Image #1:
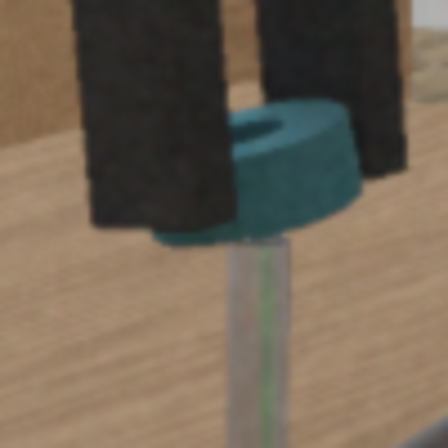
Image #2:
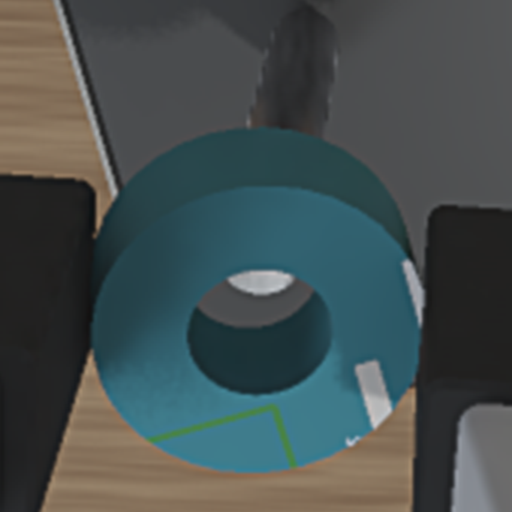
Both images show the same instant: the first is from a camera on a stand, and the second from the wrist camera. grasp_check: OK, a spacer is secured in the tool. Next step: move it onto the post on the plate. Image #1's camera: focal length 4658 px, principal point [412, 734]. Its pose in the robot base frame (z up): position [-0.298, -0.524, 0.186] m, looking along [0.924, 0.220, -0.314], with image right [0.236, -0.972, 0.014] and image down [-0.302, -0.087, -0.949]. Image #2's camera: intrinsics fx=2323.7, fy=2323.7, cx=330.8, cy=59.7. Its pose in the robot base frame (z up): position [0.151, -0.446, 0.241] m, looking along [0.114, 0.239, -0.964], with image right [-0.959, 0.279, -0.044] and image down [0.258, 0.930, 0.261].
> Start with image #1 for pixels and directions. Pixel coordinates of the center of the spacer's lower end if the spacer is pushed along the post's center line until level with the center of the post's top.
[258, 239]

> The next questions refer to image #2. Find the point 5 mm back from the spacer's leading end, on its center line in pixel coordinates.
[256, 303]

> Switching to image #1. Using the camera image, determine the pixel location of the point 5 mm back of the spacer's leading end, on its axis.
[247, 170]

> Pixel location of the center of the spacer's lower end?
[258, 214]

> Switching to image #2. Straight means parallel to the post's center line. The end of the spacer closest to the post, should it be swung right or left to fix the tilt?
It should be swung right.

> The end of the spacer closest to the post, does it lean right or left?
It leans left.

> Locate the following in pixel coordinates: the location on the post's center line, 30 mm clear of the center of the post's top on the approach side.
[224, 415]

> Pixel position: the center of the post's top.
[260, 250]

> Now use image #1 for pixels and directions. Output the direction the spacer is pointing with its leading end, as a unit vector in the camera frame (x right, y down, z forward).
[0.21, 0.92, 0.34]

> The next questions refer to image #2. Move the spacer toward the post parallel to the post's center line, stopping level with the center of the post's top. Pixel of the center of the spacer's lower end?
[254, 254]

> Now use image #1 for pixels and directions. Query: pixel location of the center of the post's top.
[258, 240]

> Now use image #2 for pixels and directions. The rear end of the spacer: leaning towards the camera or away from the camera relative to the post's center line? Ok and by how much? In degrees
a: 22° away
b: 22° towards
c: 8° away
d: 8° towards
c

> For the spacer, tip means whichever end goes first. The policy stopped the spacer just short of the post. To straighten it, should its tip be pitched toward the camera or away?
Its tip should be pitched away from the camera.

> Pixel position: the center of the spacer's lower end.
[251, 267]
